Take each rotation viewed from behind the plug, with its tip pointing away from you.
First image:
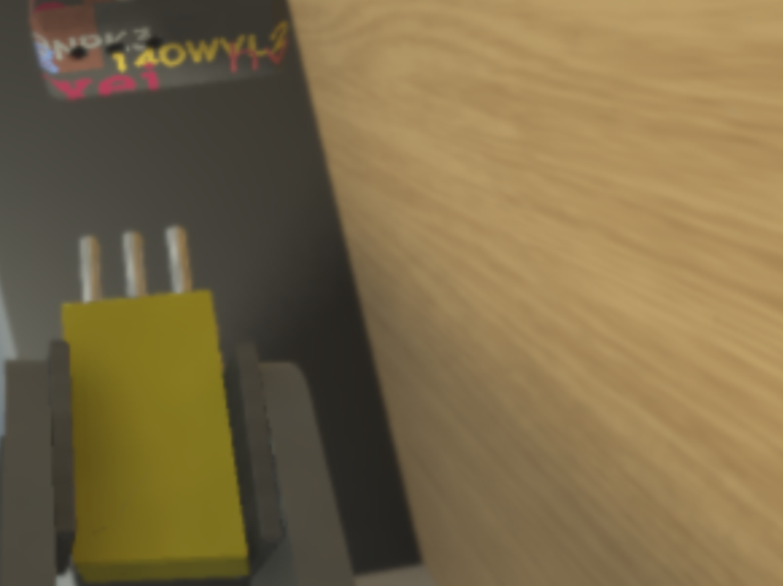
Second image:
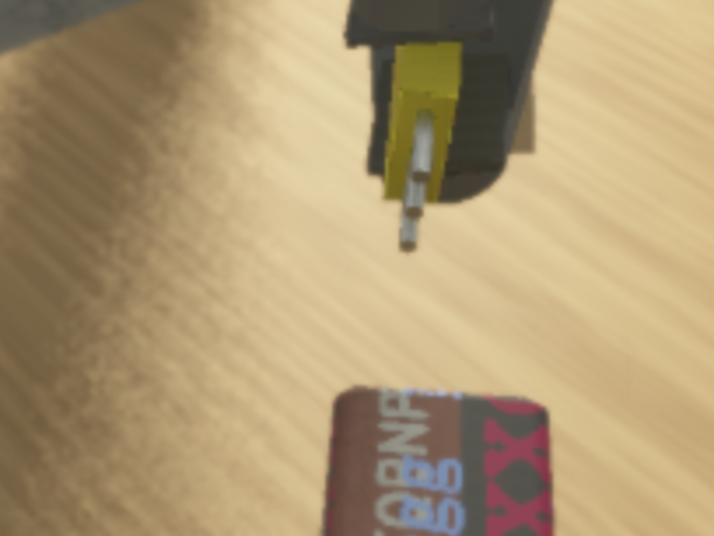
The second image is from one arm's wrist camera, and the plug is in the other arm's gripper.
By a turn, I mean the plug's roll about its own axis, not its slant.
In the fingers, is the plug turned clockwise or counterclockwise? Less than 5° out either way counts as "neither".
counterclockwise
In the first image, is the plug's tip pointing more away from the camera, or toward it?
away
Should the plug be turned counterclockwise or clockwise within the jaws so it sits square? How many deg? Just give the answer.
13° clockwise
